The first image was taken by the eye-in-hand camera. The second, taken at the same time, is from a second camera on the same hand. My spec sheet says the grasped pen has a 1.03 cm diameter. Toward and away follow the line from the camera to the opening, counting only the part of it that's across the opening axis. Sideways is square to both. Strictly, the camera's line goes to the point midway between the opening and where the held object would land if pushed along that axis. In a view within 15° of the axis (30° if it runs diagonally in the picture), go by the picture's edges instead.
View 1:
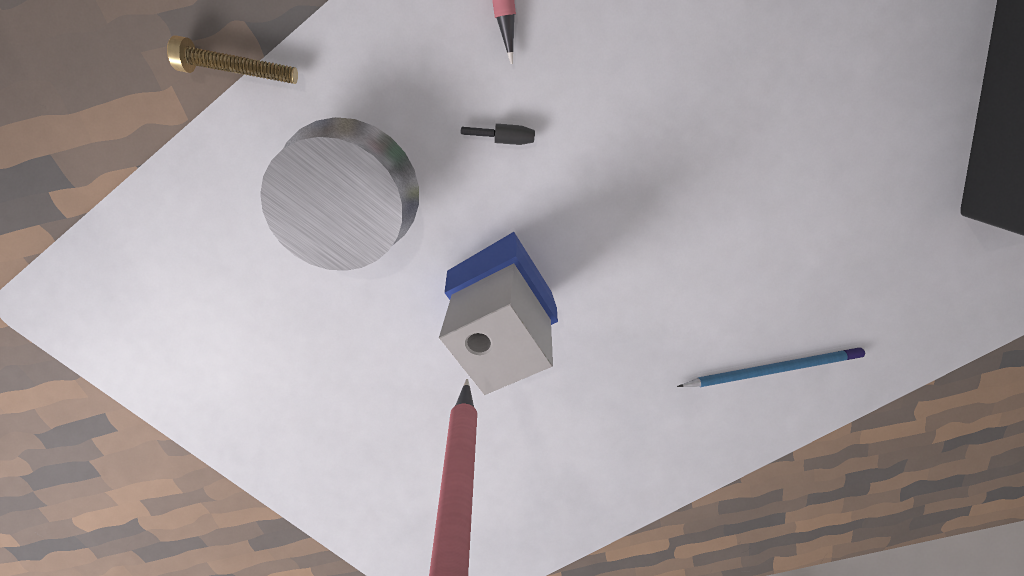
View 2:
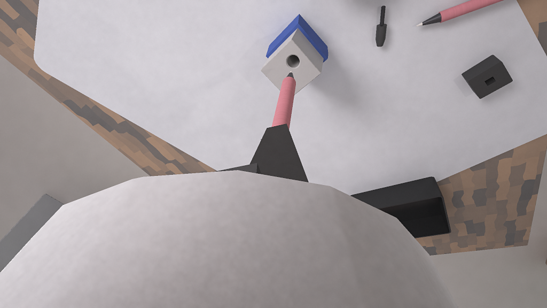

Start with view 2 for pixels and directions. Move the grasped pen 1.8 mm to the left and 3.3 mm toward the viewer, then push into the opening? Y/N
No. That move goes the wrong way. Tilt the grasped pen's tail end 5 deg to the left, pivoting on its leading end. Shift the grasped pen 1.8 mm to the left and 3.3 mm away from the viewer. Then push it straight in.
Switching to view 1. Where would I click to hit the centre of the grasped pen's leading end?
(467, 379)
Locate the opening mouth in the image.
(478, 344)
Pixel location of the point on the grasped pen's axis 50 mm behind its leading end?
(458, 475)
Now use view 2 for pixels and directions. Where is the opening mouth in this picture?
(293, 61)
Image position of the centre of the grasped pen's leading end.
(291, 71)
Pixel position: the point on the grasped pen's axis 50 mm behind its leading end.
(285, 103)
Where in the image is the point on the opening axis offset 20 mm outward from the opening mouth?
(289, 69)
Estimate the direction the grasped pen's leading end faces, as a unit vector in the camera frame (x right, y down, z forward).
[0.13, -0.66, 0.74]
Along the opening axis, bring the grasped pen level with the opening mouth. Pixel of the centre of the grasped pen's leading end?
(296, 59)
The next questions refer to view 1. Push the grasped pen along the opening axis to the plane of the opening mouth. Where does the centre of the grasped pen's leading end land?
(475, 338)
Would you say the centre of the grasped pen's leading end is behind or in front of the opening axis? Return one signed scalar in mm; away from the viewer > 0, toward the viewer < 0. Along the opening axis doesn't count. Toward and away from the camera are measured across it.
-3.0
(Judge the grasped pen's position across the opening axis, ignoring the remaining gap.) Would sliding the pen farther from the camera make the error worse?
No
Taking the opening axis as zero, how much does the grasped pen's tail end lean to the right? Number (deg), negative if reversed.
3
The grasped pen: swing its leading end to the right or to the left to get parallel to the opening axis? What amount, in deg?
right, 3 deg
